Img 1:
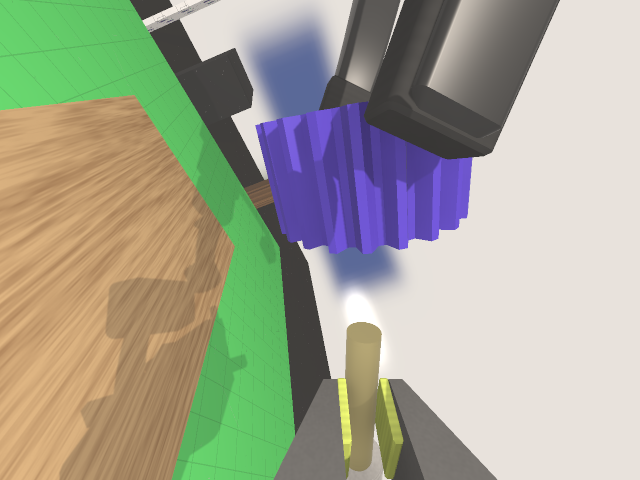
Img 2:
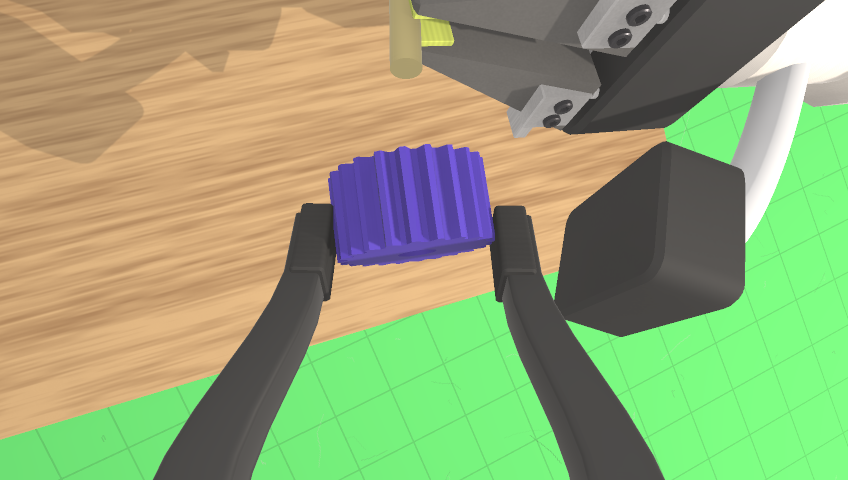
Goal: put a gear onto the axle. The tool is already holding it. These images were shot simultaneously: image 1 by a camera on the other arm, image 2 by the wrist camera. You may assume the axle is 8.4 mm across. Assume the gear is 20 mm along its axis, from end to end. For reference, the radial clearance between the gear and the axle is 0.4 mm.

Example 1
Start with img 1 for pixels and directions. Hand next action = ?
Swing the gear's tail end 7.5° right and 10.2° away from the camera, pivoting on its leading end. Shift the gear 0.7 mm right. Then push it straight on.
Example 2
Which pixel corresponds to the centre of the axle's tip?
[363, 331]
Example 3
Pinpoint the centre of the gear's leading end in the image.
[367, 211]
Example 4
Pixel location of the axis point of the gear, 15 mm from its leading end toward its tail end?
[360, 135]
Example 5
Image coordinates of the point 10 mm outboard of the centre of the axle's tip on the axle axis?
[366, 294]
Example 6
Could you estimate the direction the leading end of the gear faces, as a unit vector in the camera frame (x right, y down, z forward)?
[0.16, 0.90, 0.41]
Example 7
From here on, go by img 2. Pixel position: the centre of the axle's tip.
[406, 68]
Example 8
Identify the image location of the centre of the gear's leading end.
[405, 171]
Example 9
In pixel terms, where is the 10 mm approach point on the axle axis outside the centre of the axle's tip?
[406, 102]
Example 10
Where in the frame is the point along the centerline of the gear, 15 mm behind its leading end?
[414, 233]
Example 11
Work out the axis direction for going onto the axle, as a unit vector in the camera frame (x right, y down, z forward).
[-0.03, -0.94, 0.33]
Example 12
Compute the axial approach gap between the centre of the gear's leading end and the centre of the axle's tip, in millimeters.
29.2 mm
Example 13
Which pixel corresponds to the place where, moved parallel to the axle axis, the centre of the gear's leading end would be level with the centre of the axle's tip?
[403, 70]
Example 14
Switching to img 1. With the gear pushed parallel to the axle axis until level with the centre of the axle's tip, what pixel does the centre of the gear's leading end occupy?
[361, 330]
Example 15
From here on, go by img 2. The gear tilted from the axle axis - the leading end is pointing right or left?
left
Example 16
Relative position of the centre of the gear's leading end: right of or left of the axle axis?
left
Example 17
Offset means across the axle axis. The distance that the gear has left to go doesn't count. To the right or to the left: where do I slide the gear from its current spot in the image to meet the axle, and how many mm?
To the right, 0.6 mm
